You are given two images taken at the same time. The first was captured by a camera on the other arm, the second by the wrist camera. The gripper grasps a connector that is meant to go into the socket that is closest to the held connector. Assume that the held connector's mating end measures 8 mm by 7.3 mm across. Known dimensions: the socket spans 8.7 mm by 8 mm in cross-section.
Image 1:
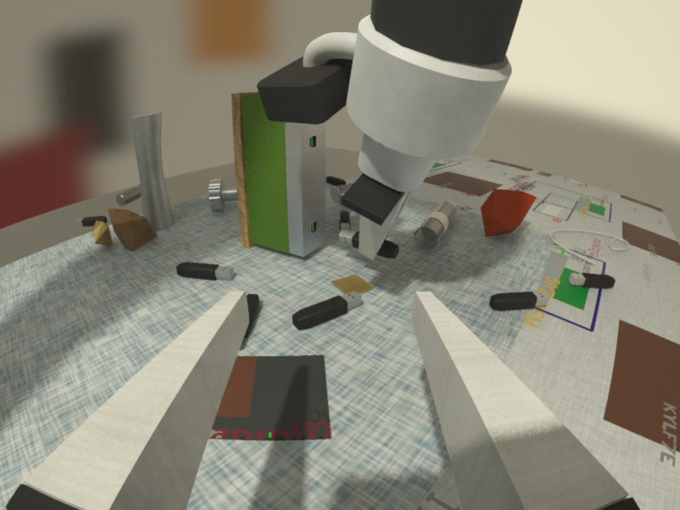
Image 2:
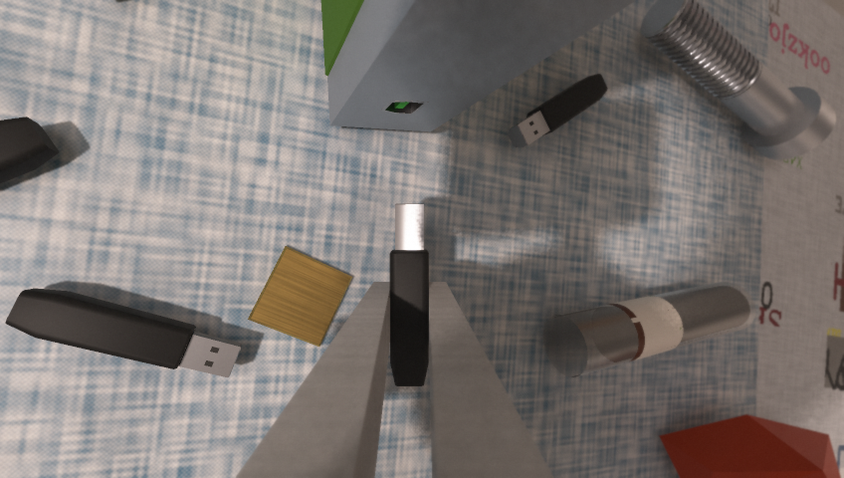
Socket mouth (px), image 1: [313, 227]
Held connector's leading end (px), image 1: [341, 234]
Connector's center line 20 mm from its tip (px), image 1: [364, 241]
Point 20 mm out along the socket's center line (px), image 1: [335, 232]
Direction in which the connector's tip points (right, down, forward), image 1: [-0.84, -0.29, 0.46]
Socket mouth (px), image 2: [403, 107]
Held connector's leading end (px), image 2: [409, 204]
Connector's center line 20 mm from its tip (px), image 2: [409, 280]
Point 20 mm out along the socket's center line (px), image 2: [407, 184]
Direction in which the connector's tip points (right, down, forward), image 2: [0.00, -1.00, -0.02]
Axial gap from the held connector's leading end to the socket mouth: 25.0 mm
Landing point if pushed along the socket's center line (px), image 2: [404, 108]
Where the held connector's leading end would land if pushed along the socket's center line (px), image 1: [314, 228]

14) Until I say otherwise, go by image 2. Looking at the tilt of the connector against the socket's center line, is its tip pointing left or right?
Right

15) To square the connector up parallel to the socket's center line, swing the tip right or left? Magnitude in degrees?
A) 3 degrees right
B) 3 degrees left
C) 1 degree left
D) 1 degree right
B

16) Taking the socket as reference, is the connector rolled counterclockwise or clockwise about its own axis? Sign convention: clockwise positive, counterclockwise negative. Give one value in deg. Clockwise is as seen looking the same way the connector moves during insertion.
-24

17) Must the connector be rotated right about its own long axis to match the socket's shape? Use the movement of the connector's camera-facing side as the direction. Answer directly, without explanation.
Yes

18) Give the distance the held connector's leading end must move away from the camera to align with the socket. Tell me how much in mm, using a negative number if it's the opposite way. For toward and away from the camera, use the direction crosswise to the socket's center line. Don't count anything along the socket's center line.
-1.2

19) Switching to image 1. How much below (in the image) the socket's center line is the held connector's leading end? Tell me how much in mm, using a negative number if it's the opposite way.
0.5
